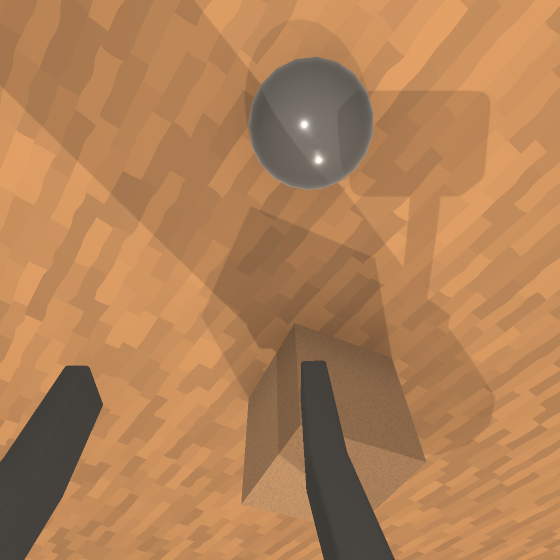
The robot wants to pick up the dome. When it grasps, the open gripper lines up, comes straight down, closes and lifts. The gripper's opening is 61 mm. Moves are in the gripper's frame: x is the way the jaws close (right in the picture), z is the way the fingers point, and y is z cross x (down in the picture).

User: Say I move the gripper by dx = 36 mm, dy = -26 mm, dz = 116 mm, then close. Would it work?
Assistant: No.
